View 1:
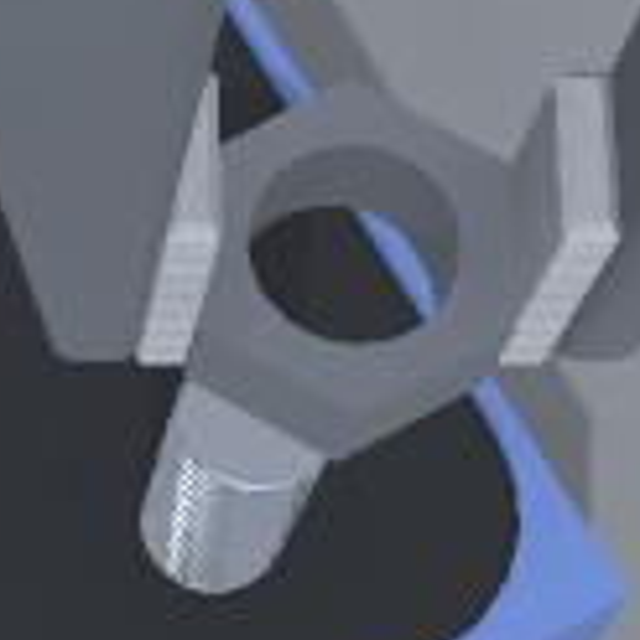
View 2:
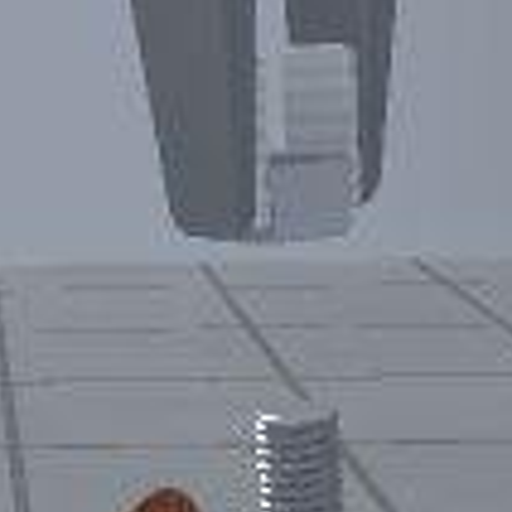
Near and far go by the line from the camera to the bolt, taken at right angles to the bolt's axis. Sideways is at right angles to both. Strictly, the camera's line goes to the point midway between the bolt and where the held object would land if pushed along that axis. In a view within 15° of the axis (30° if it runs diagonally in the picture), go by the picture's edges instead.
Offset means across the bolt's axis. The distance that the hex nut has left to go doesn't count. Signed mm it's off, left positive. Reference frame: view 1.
-0.9 mm
